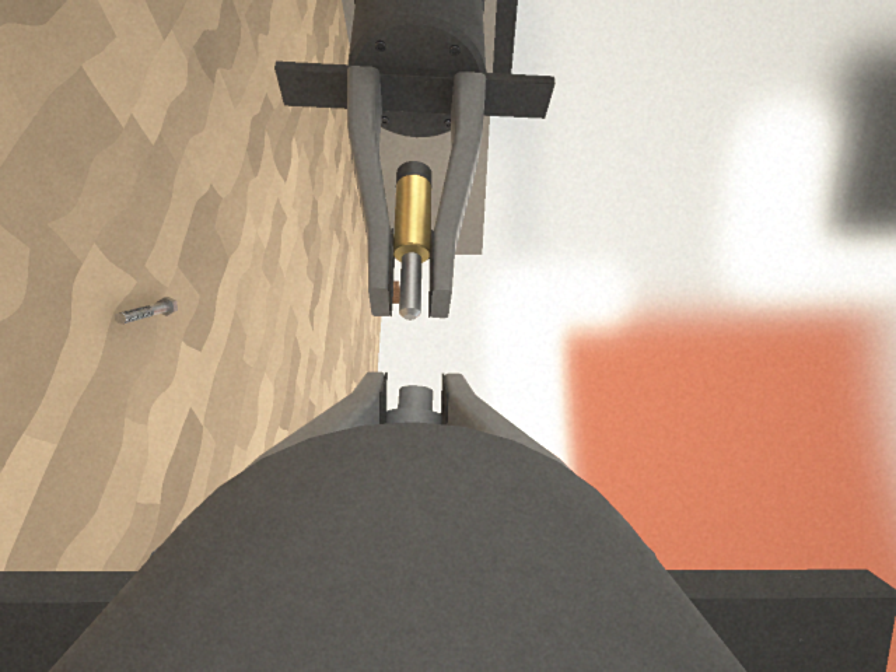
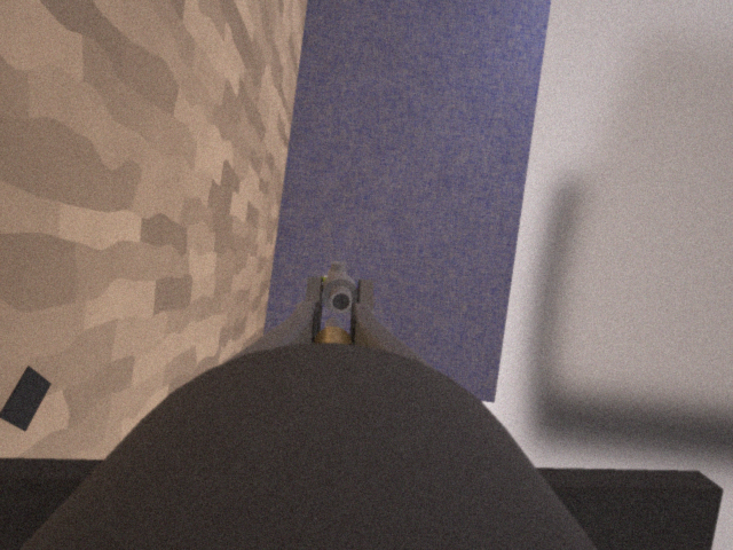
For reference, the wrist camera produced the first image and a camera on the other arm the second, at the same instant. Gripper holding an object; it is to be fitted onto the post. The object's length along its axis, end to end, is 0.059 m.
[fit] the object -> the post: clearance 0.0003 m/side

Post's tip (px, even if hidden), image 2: [334, 324]
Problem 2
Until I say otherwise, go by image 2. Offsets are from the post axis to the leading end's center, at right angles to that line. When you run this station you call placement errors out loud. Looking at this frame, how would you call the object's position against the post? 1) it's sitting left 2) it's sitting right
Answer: 2
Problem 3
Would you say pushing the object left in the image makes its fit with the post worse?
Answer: No
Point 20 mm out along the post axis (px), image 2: [334, 313]
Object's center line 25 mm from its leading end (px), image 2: [338, 288]
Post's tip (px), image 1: [409, 317]
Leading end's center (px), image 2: [341, 301]
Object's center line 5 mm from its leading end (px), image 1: [415, 403]
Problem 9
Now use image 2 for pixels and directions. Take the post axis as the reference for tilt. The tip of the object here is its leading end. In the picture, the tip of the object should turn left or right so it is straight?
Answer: left
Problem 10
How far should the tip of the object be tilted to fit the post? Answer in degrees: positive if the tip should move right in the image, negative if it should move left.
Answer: -3°
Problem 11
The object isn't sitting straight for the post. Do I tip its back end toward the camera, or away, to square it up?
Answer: Away
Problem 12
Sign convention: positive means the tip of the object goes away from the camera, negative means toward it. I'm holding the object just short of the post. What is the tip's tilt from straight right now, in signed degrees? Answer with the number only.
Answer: 5
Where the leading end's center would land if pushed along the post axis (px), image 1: [418, 323]
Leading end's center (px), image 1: [416, 389]
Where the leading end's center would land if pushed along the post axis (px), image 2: [341, 314]
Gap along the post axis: 27.2 mm
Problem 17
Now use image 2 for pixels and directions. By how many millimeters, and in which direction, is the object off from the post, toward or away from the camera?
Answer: 4.8 mm toward the camera
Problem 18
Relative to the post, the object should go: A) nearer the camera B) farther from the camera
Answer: B
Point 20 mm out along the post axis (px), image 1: [408, 366]
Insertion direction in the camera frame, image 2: [0.06, 0.15, -0.99]
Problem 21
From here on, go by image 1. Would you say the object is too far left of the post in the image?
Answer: No
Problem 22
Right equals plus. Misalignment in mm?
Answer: 3.2 mm
